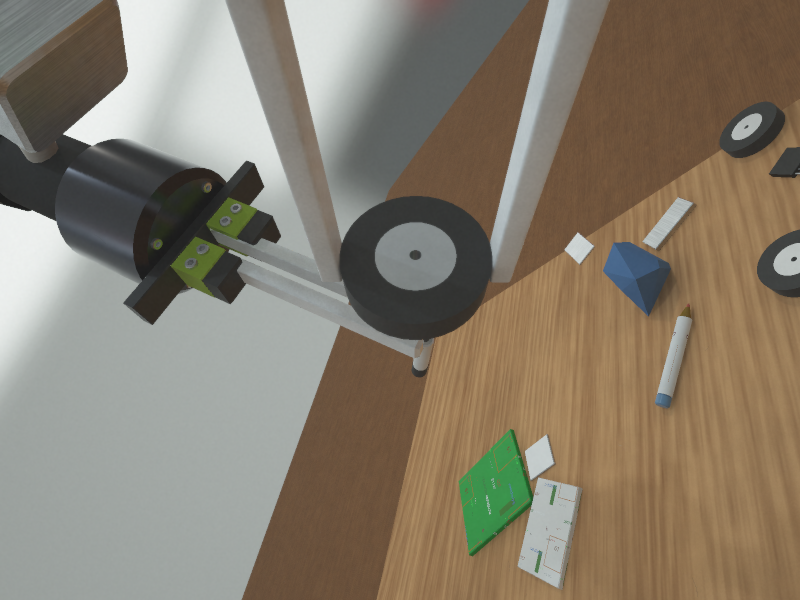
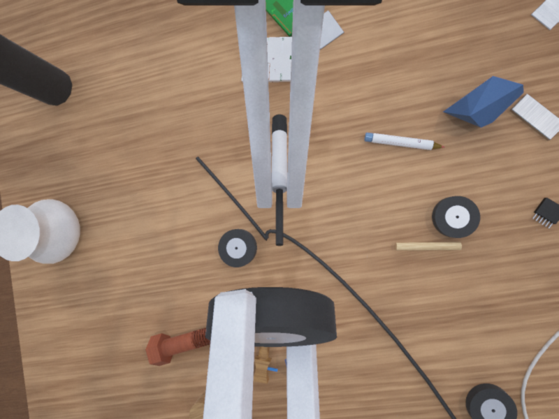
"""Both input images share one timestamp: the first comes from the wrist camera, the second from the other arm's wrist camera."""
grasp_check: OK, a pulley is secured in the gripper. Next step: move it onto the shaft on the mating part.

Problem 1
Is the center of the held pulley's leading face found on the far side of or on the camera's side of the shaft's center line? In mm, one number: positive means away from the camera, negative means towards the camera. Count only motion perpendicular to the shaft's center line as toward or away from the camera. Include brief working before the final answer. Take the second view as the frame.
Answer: The second view: leading end at [271, 304], shaft at [279, 244]
The first view: leading end at [415, 275], shaft at [430, 311]
Let g be the gap along the axis, d the offset away from the second view's camera, and s the offset to the right in the second view
s ≈ -2.8 mm
In the second view it looks 21.3 mm out along the axis: 0.94 g + 0.35 d = 21.3
In the first view it looks -6.9 mm across the axis (right is positive): 0.97 d + 0.26 s = -6.9
Solving: g = 25.0 mm, d = -6.4 mm
Final answer: -6.4
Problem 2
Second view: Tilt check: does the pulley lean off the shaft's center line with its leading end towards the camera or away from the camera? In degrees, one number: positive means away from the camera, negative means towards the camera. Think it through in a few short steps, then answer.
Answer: If it were straight, the pulley would be seen about 80° from end-on
It's seen about 76° from end-on
Its tail end leans 80 - 76 = 4° towards the camera, so its leading end points away from the camera
Final answer: 4
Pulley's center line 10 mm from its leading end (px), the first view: [415, 258]
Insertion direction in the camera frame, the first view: [-0.03, 0.45, 0.89]
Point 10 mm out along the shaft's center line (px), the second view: [279, 268]
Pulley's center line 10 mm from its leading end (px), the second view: [271, 333]
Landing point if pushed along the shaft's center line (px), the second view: [272, 239]
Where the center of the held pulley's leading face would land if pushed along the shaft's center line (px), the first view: [411, 310]
